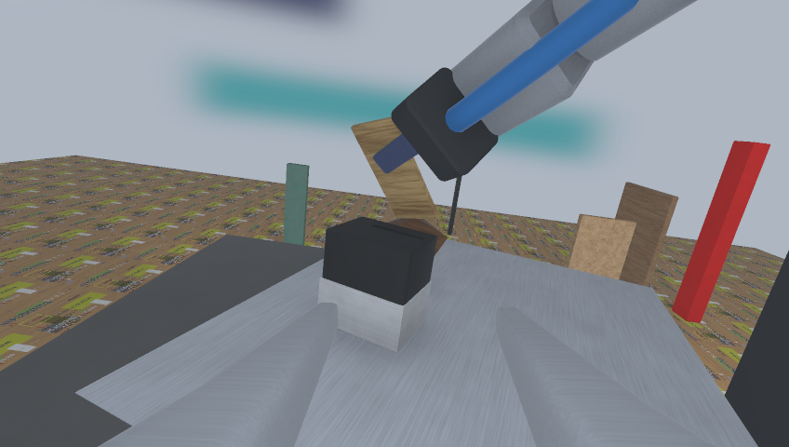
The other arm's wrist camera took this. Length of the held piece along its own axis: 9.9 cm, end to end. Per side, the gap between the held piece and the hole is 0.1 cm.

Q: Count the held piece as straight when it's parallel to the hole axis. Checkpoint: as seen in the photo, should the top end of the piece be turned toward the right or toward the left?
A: right

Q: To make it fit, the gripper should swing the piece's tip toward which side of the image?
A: Left

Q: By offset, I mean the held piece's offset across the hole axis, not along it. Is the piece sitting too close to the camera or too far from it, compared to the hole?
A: Too far

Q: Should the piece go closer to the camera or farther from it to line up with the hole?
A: Closer

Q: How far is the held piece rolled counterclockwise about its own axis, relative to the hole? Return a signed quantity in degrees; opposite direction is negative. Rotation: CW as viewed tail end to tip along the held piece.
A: -13

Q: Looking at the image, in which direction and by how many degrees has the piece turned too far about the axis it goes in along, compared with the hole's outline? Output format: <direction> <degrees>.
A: clockwise 13

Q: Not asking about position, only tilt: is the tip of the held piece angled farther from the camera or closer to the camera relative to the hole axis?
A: Farther

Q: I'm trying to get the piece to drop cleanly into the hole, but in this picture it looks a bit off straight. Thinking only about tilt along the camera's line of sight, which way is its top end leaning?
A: Toward the camera

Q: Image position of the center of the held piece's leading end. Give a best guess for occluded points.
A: x=417, y=217

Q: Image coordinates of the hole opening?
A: x=397, y=231

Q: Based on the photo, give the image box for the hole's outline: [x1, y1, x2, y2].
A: [370, 224, 425, 239]

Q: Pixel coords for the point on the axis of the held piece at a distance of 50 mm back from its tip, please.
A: x=395, y=172

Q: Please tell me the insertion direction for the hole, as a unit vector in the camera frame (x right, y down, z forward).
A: [-0.12, 0.95, 0.28]

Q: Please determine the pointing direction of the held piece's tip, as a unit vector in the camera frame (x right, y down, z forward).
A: [0.40, 0.78, 0.48]

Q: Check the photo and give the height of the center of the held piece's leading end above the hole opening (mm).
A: 10.5 mm

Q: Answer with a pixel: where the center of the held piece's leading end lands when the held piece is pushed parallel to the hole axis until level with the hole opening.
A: x=415, y=227
